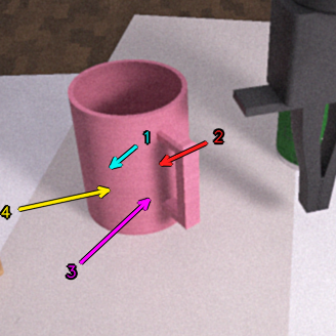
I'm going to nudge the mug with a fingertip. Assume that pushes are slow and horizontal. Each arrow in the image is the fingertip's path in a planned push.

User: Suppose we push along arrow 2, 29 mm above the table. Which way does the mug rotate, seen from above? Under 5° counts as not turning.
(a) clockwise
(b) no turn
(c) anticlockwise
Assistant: b
